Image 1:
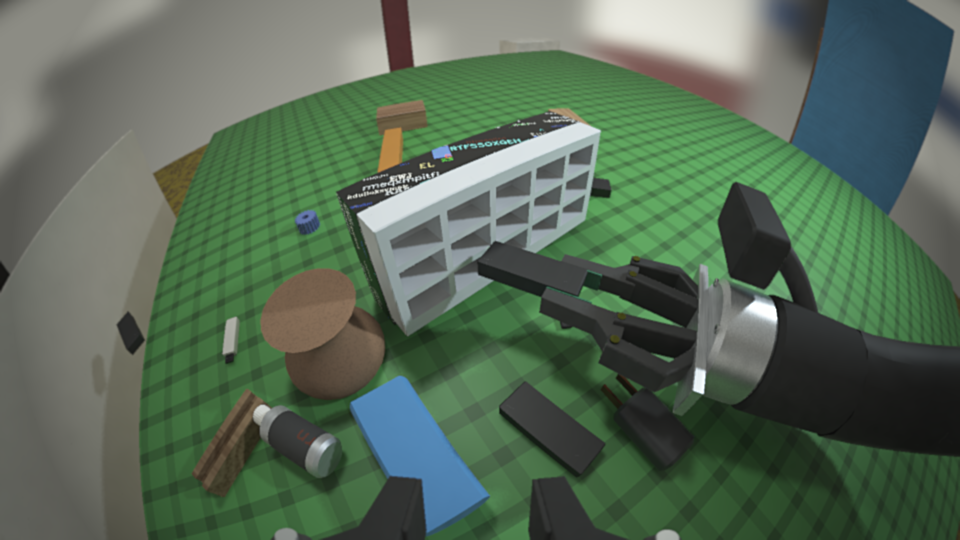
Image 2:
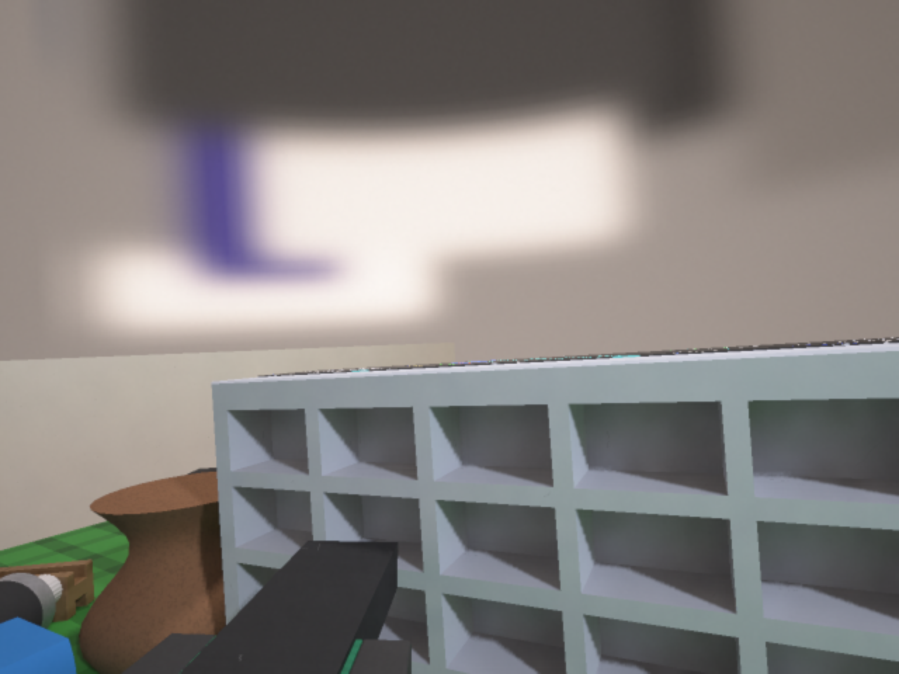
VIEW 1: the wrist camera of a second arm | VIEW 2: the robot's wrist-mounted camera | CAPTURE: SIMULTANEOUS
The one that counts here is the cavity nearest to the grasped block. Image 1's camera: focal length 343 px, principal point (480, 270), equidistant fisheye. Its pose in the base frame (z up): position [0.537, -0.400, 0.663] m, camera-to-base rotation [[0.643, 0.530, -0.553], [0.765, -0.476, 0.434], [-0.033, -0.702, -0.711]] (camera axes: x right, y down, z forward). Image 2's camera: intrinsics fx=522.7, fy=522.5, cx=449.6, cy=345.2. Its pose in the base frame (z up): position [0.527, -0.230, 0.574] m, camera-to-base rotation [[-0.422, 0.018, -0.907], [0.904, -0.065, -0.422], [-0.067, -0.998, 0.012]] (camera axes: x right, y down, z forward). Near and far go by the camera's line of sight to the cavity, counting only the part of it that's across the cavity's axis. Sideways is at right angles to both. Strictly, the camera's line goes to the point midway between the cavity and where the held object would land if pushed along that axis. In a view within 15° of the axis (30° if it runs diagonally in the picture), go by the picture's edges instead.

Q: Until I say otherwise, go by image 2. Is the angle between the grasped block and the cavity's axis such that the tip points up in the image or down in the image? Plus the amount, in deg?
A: 10 deg up
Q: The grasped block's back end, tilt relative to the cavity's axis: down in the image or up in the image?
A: down
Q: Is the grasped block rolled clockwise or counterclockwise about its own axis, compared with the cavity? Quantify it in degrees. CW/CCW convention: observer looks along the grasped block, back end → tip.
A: 3 deg clockwise
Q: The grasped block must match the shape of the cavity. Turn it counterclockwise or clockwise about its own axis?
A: counterclockwise
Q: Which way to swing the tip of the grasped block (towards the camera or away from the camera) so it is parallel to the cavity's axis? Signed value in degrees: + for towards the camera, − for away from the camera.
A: 19
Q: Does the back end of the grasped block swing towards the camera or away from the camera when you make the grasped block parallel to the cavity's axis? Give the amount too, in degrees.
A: 19 deg away
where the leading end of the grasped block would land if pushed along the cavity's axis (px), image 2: (377, 546)
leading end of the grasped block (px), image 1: (485, 257)
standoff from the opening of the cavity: 10 mm
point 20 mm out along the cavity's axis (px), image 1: (494, 262)
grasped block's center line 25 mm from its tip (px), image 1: (525, 270)
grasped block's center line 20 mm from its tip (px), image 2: (328, 600)
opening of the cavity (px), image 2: (371, 530)
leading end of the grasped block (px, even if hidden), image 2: (353, 562)
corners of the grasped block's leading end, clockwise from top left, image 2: (312, 542), (395, 544), (395, 581), (312, 579)
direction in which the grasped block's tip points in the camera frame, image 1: [-0.88, -0.31, 0.37]
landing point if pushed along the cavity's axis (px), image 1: (474, 248)
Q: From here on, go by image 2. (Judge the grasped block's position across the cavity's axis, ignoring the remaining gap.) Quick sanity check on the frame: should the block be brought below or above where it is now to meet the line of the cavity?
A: Above
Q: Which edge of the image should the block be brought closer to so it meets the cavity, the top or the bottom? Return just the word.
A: top
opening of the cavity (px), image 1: (472, 244)
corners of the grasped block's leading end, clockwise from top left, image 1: (493, 241), (493, 253), (477, 272), (477, 261)
